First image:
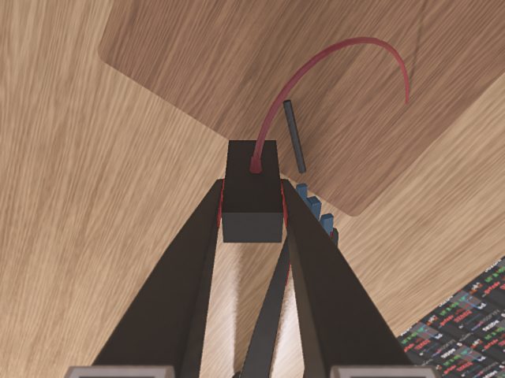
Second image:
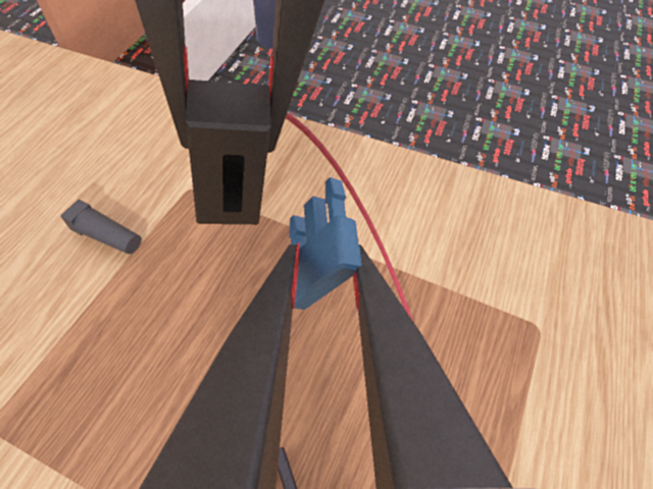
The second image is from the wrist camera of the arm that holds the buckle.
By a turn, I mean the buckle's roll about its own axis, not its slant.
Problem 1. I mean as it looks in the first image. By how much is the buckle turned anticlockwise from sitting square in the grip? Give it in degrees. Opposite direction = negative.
+31

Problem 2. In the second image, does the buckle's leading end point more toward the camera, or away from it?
away

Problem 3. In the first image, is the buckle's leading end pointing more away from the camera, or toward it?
toward

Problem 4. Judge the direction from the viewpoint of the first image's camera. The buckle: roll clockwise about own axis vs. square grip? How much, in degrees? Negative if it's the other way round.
-31

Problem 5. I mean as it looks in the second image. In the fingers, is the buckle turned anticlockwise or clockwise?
clockwise
